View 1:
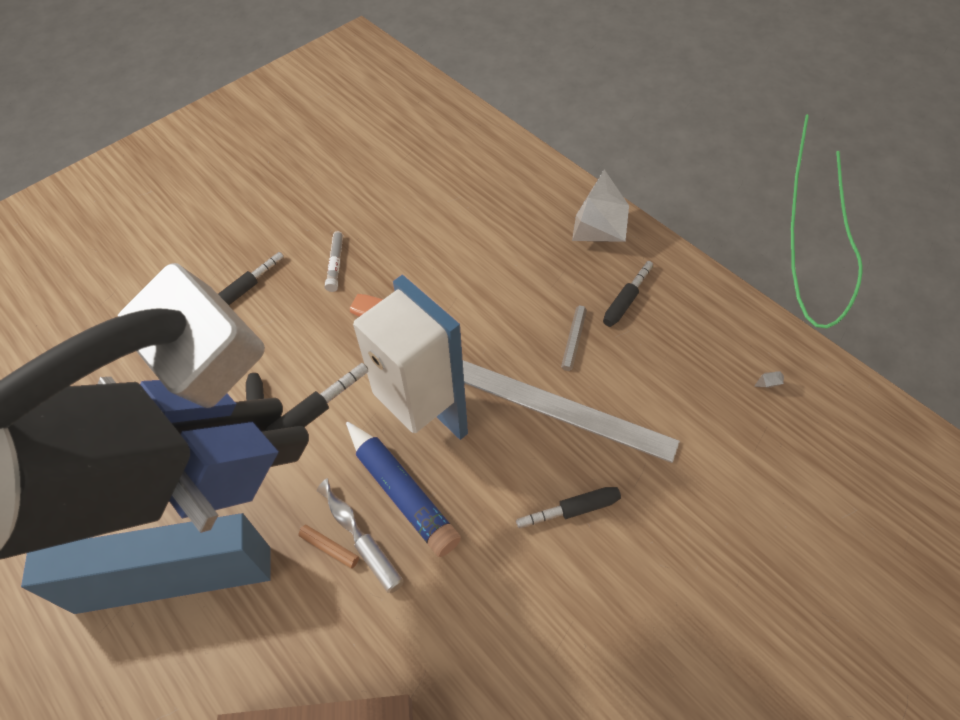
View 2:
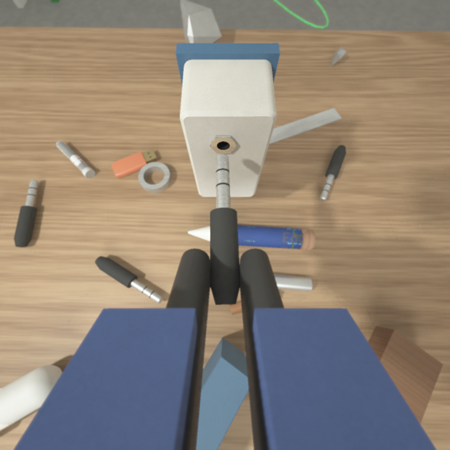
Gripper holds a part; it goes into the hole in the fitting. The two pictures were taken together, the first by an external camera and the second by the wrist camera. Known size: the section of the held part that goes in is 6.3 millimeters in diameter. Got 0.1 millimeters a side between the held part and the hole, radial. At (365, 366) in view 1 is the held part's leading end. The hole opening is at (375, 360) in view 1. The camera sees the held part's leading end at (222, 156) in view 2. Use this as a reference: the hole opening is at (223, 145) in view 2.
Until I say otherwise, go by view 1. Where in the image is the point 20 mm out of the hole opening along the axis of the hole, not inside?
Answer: (346, 382)
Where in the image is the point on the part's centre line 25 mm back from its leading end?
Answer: (329, 394)
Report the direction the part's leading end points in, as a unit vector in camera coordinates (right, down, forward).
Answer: [0.72, -0.58, 0.39]
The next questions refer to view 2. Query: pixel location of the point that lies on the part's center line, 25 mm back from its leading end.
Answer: (223, 202)
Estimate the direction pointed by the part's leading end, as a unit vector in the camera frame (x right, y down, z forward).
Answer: [-0.02, -0.94, 0.35]
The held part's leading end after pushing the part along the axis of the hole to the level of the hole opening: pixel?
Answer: (222, 145)
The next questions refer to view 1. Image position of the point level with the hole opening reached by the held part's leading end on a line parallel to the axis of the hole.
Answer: (375, 359)
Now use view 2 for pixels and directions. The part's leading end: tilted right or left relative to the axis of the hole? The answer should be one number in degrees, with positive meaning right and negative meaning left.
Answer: -1
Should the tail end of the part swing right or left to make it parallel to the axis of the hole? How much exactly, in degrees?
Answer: 1 deg left
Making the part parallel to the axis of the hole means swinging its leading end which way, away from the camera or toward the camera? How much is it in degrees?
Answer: 1 deg toward
